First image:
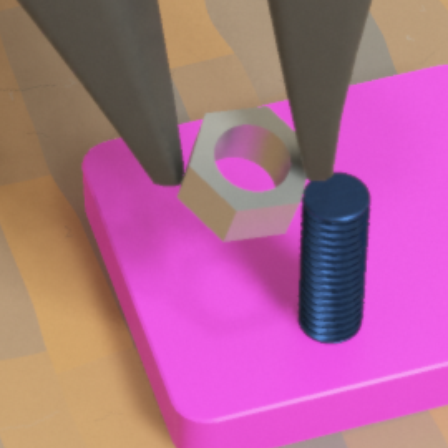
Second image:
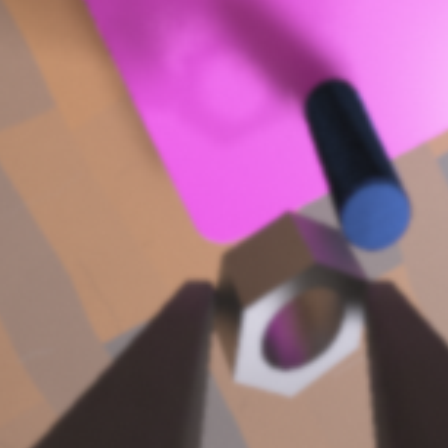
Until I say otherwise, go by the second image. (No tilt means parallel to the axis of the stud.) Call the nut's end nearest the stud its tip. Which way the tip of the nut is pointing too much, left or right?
It points too much to the left.
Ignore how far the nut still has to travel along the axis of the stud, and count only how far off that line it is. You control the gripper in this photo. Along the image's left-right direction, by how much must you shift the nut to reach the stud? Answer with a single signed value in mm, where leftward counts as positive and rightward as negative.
-14.1 mm
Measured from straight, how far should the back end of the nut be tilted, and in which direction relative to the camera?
13°, toward the camera
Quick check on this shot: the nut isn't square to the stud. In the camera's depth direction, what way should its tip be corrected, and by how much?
Away from the camera, 13°
